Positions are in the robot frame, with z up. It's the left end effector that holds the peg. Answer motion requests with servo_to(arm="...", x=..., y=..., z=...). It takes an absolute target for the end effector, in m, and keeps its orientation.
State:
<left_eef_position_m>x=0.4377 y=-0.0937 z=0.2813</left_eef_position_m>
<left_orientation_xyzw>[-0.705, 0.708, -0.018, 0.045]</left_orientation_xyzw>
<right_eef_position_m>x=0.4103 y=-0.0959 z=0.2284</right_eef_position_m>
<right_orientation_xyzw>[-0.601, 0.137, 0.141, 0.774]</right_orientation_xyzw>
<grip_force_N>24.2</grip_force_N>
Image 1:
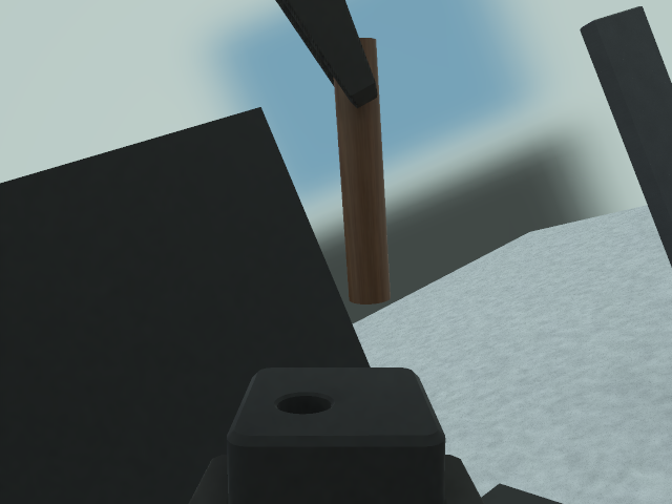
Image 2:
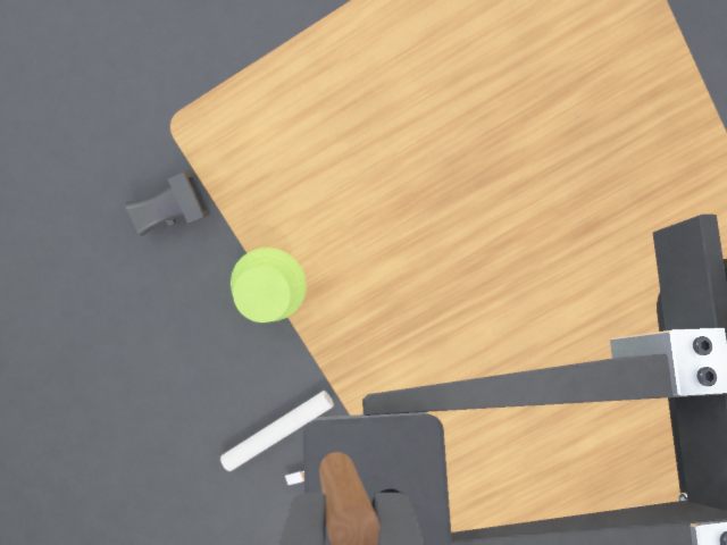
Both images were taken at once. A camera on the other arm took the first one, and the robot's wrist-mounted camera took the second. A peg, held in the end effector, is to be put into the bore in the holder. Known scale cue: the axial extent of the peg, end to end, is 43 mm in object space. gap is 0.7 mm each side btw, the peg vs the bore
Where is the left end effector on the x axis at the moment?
0.4377 m
